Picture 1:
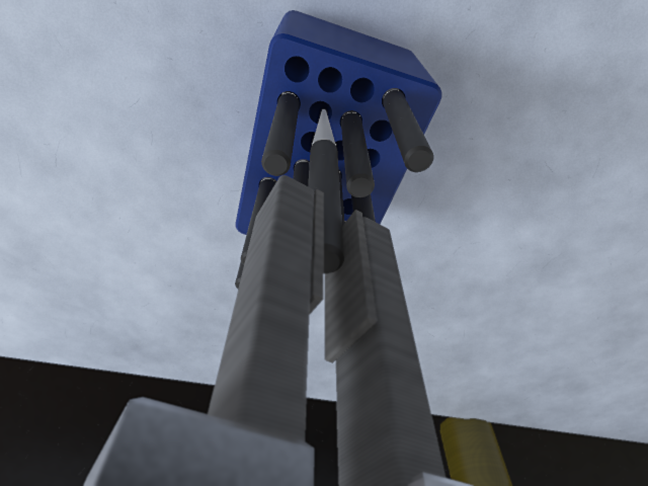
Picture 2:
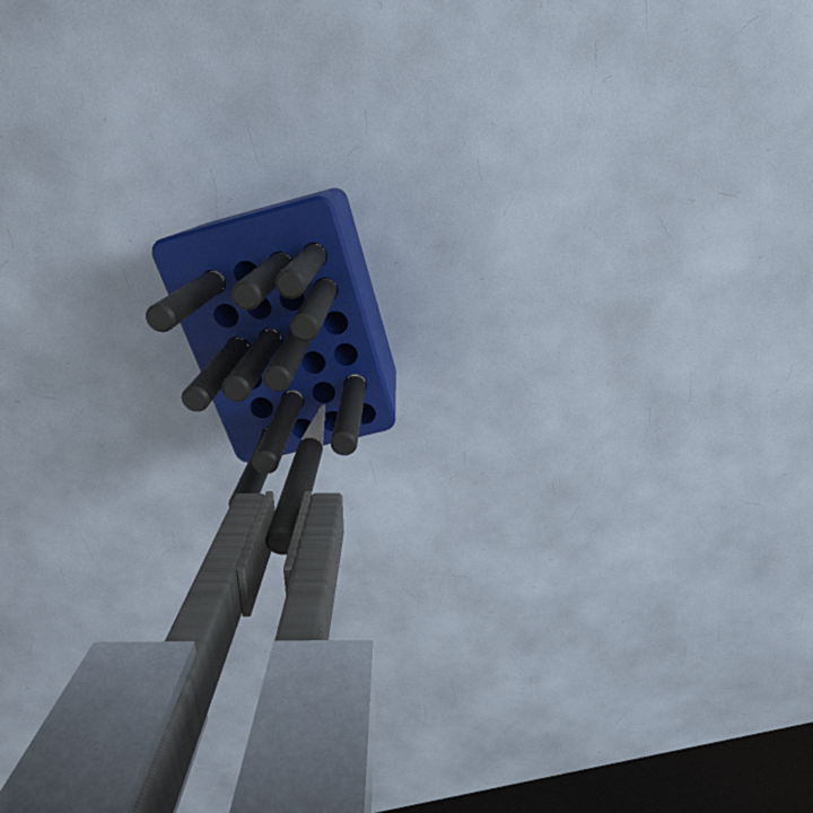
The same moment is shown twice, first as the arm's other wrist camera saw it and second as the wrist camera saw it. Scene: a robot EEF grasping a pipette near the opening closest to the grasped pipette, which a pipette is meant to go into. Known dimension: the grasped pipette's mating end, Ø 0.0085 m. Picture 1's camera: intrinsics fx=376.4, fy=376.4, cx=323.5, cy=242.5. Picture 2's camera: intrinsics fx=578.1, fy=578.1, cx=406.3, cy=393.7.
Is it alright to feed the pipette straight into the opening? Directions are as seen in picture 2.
No. Shift the pipette 1.4 mm left and 3.0 mm towards the camera. Then guide it straight in.

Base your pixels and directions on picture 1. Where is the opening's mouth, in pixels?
(320, 112)

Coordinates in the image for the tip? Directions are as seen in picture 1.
(323, 111)

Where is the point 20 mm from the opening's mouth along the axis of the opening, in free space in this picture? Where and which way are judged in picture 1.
(320, 131)

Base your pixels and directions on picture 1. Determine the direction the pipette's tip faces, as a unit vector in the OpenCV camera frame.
[0.00, -0.63, 0.78]

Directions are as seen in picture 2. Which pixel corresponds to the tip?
(323, 406)

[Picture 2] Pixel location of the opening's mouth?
(323, 392)

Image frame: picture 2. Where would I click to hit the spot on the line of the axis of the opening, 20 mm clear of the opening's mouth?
(317, 412)

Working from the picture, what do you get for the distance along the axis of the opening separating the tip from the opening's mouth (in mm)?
6.7 mm

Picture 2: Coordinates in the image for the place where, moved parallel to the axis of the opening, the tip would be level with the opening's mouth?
(325, 399)

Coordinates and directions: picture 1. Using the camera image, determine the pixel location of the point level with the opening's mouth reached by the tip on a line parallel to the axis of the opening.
(323, 105)

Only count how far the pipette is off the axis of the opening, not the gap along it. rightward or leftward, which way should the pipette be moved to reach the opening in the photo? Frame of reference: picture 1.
leftward
